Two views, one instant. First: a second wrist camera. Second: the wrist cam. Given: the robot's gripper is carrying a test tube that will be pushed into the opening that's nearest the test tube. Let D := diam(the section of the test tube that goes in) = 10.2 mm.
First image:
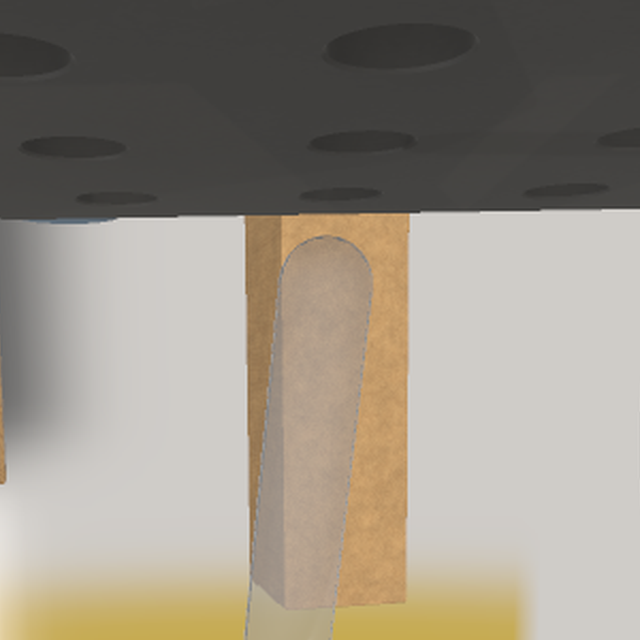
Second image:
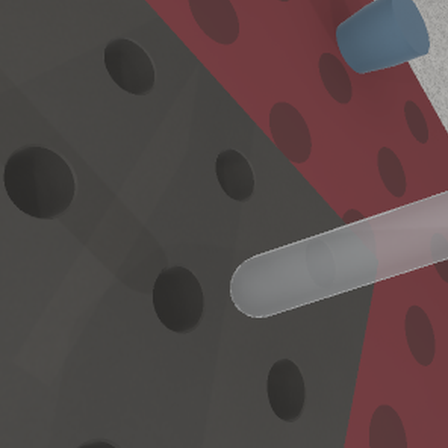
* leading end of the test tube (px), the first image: x=330, y=236
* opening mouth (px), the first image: x=361, y=144
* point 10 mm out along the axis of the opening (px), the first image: x=361, y=242
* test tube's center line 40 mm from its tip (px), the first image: x=292, y=594
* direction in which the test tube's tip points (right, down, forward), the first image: [0.09, -0.97, -0.23]
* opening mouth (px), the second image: x=180, y=297
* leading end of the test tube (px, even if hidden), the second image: x=236, y=294
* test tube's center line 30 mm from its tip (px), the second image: x=398, y=240
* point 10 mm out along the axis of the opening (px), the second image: x=226, y=281
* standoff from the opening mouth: 9.4 mm
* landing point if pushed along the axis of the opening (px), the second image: x=193, y=309
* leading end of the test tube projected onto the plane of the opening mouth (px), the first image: x=330, y=144

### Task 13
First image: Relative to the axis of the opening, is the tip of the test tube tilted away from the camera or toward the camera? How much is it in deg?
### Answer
toward, 5°

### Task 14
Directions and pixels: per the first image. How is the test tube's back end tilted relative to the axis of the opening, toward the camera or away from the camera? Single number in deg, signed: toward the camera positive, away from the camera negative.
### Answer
-5

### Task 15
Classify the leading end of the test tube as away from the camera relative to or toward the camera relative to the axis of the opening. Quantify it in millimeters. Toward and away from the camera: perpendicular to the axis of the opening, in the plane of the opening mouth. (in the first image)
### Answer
toward, 0.4 mm

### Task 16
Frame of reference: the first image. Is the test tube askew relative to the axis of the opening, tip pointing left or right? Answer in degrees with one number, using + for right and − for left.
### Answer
7

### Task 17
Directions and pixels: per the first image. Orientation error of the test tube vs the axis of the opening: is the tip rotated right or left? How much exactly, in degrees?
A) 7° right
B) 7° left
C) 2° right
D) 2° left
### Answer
A
